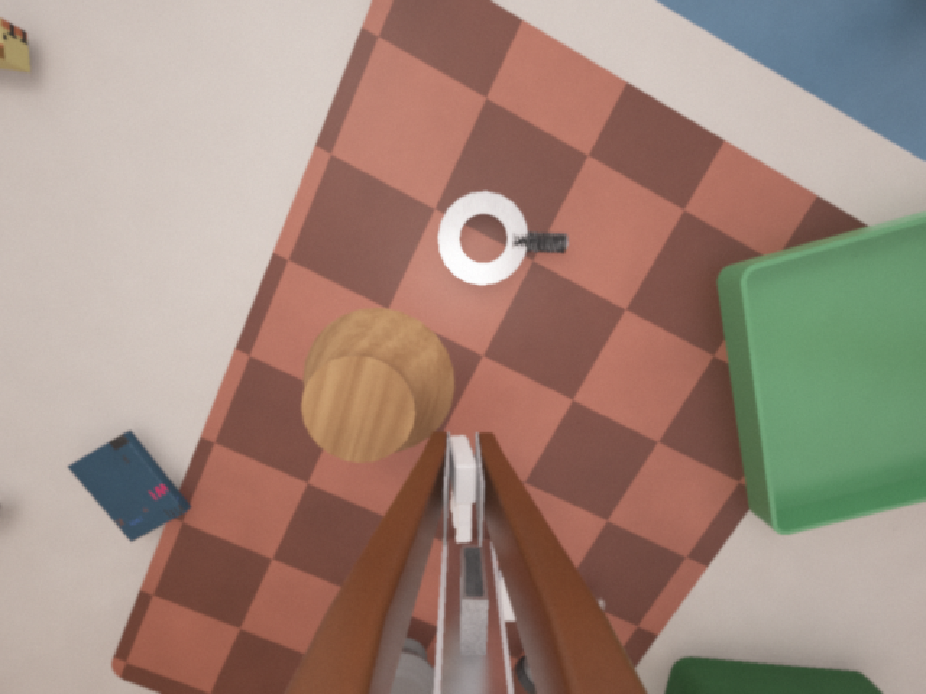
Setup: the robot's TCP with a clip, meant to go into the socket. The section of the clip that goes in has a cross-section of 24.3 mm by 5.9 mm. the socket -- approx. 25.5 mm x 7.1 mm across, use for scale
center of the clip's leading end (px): (460, 524)
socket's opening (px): (473, 569)
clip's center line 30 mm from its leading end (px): (461, 461)
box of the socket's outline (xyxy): [464, 546, 484, 596]
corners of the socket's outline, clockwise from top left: (464, 546), (480, 547), (484, 596), (465, 596)
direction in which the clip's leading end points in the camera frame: [-0.02, 0.98, 0.19]
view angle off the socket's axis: 48°
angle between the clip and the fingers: 90°
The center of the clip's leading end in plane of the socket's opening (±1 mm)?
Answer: no
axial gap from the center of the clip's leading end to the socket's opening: 0.012 m
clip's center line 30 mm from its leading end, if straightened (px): (461, 461)
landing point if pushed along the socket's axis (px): (459, 547)
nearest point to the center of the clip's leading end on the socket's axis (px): (474, 544)
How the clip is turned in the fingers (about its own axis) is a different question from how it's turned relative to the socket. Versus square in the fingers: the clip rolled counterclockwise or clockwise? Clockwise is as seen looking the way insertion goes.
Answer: counterclockwise
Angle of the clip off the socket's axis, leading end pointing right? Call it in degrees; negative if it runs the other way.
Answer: 0
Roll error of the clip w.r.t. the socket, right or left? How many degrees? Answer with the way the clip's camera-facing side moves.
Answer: right, 8°
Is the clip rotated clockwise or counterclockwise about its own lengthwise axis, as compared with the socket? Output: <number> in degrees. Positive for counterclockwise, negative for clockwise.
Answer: 8
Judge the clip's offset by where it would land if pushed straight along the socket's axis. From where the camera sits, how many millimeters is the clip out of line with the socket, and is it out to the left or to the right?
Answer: 6 mm, to the left
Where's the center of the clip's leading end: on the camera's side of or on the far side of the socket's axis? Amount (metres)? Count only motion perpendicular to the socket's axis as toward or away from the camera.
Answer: far side, 0.012 m
